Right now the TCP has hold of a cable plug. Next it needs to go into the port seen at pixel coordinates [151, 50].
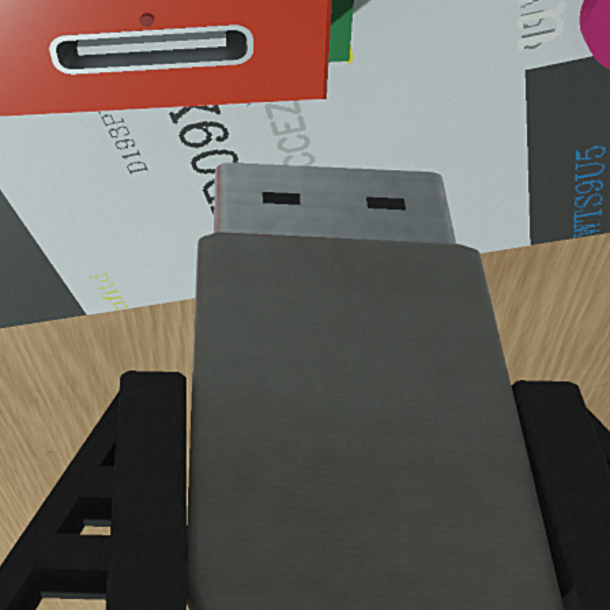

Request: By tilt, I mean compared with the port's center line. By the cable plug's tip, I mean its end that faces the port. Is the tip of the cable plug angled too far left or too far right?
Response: Too far right
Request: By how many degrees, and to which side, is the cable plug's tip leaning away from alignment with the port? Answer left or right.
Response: 2 degrees, right
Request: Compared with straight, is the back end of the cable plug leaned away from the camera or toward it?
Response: Away from the camera
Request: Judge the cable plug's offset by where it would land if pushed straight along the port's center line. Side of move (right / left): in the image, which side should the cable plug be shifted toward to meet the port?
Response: Left
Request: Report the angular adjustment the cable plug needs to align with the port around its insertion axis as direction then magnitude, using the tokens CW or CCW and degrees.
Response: CCW 6
